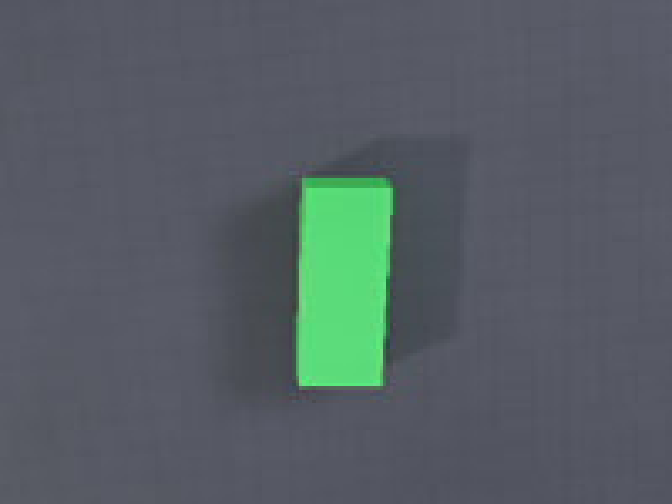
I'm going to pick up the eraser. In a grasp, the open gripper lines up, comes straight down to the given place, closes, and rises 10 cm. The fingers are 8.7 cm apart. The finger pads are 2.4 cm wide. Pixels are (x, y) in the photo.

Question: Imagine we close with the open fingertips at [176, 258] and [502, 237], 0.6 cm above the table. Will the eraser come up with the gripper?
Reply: Yes.
